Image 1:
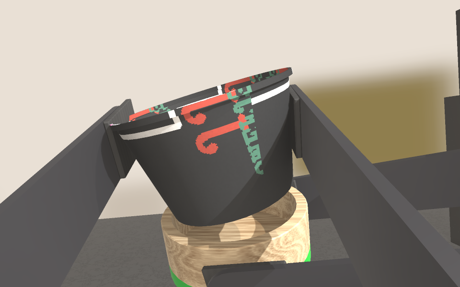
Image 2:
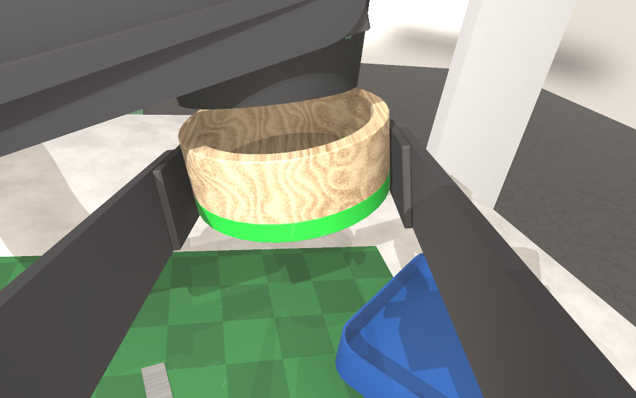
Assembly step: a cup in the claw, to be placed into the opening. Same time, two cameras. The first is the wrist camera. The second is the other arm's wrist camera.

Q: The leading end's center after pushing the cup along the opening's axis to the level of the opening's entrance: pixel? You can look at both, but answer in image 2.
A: [273, 118]
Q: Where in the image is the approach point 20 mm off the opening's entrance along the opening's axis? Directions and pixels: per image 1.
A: [227, 162]
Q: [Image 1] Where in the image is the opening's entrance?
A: [233, 205]
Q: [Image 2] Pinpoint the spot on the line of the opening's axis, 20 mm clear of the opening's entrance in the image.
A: [274, 45]
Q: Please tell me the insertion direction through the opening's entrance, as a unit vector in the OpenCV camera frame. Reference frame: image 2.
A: [0.09, 0.86, 0.51]
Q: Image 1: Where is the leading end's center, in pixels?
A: [233, 192]
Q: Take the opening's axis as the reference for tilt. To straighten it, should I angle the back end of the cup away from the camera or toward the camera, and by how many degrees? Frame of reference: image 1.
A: Toward the camera, 3 degrees
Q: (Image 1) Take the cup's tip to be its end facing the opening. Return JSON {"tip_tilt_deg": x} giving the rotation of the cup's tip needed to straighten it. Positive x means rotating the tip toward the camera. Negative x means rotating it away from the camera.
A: {"tip_tilt_deg": -3}
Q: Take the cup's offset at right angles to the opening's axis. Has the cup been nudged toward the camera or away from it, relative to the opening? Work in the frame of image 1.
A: Toward it
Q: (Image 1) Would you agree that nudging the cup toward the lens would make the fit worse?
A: Yes
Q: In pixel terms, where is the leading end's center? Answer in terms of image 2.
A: [269, 92]
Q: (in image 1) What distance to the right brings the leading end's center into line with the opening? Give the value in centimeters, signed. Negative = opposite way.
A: -0.06
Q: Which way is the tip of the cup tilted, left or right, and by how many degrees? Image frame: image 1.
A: Right, 10 degrees
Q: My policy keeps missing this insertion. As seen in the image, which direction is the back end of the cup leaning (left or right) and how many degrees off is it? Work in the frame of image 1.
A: Left, 10 degrees
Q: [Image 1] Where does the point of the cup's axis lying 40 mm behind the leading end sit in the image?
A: [203, 99]
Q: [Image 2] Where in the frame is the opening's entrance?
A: [283, 115]
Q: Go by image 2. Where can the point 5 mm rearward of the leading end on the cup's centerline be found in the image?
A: [267, 74]
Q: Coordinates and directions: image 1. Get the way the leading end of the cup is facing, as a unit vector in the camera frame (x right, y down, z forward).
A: [0.29, 0.93, 0.21]
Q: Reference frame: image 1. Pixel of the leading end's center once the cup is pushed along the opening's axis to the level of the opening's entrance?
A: [235, 209]
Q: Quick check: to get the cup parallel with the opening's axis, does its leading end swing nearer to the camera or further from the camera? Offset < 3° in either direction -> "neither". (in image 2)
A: further
